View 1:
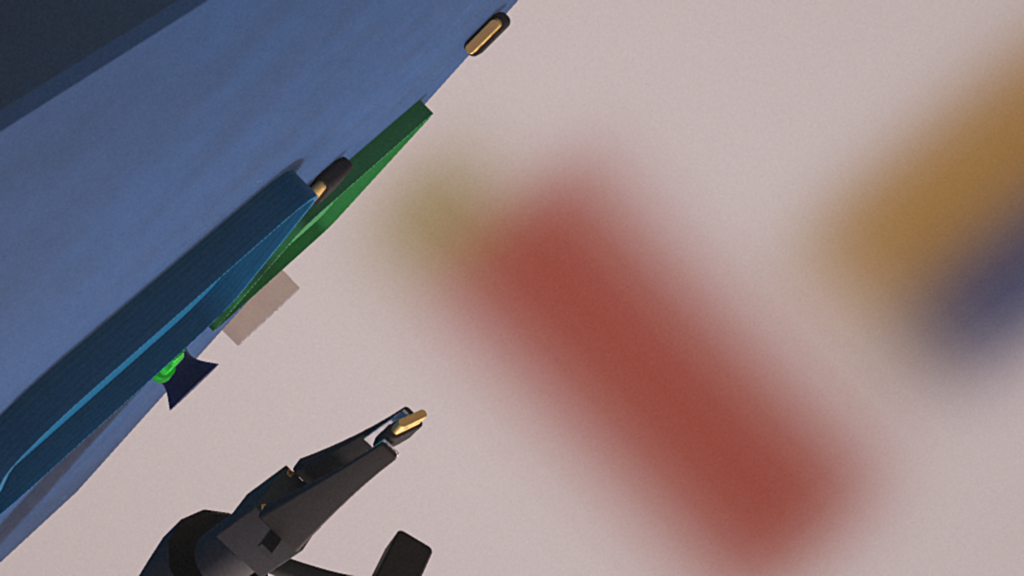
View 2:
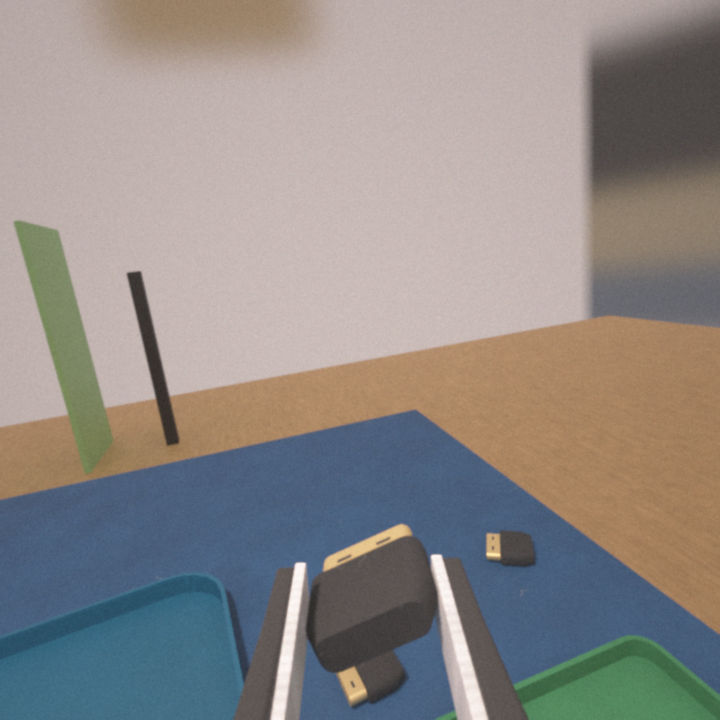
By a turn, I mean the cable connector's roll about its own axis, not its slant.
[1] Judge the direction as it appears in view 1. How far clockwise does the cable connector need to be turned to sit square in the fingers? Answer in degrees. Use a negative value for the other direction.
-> -22.4
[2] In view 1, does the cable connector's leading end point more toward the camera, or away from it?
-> Toward
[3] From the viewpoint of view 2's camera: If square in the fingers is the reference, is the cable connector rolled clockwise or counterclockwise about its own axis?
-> Counterclockwise
